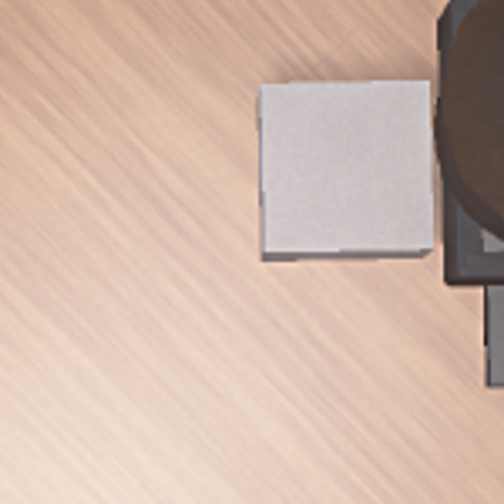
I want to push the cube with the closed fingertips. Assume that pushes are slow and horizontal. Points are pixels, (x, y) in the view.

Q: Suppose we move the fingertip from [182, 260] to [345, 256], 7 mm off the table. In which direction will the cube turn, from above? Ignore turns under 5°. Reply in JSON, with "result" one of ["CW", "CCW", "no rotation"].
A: {"result": "CCW"}
